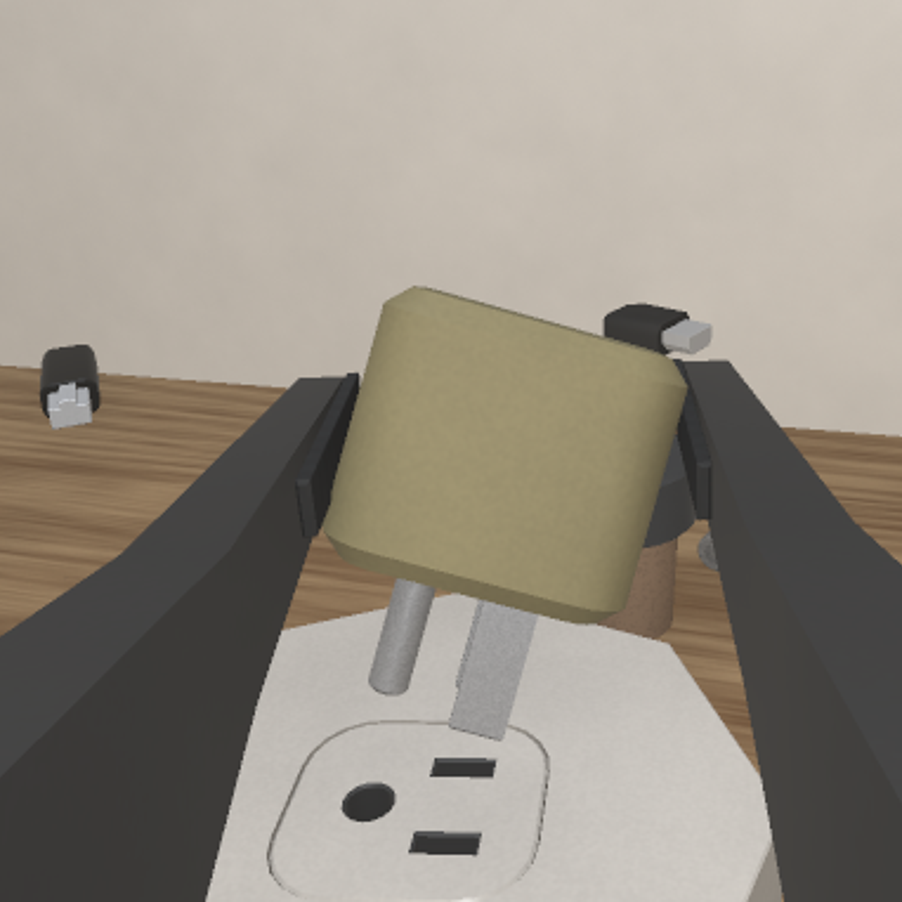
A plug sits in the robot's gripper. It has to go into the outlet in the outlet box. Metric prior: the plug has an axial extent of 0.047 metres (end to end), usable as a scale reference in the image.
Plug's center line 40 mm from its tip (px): [527, 374]
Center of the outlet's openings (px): [414, 802]
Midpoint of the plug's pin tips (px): [435, 701]
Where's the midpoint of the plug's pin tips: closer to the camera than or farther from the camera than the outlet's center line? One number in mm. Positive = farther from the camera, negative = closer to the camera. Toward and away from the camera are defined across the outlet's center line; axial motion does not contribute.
-3.9
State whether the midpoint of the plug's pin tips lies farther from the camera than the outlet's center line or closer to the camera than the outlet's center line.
Closer
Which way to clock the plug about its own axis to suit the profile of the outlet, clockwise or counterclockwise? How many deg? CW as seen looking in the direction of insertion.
Clockwise, 5.2°
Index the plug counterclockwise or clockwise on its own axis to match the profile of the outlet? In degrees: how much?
Clockwise, 5.2°
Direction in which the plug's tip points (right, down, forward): [-0.27, 0.96, 0.02]
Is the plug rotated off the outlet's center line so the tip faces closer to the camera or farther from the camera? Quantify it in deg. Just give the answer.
Closer, 14.8°
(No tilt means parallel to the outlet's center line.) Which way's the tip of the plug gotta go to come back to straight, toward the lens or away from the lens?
Away
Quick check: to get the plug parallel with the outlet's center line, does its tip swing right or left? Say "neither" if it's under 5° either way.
Right
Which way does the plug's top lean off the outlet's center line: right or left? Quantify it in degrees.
Right, 21.2°
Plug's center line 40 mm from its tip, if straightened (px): [403, 387]
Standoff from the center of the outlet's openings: 17.7 mm
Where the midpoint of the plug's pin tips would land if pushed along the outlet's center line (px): [447, 819]
